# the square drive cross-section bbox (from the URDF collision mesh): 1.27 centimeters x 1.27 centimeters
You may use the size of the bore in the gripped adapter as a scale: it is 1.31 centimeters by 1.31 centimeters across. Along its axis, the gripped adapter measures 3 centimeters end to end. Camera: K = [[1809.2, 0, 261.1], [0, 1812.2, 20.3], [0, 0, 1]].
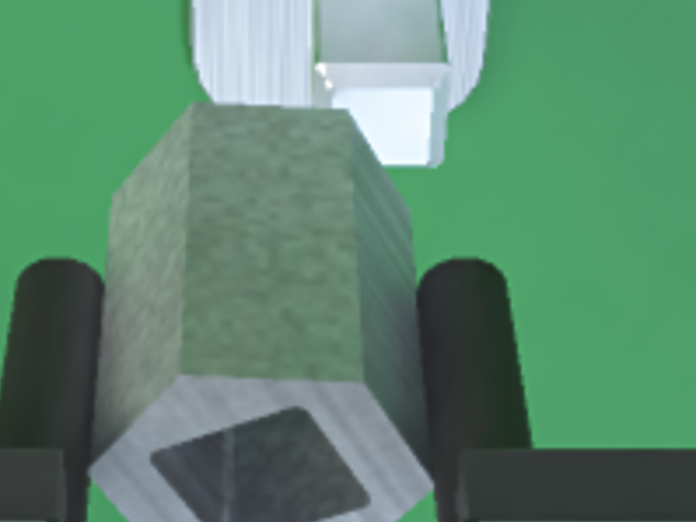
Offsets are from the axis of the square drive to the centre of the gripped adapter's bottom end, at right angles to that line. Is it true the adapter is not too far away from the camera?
Yes

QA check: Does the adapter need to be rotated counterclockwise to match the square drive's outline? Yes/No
No

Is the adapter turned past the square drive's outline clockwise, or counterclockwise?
counterclockwise

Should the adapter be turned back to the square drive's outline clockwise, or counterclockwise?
clockwise

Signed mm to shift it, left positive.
-11.2 mm

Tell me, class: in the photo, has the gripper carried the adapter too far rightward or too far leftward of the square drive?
It has carried it too far leftward.

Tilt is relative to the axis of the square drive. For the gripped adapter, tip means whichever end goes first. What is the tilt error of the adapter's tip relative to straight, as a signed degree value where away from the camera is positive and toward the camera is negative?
-2°

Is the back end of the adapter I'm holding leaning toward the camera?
No.
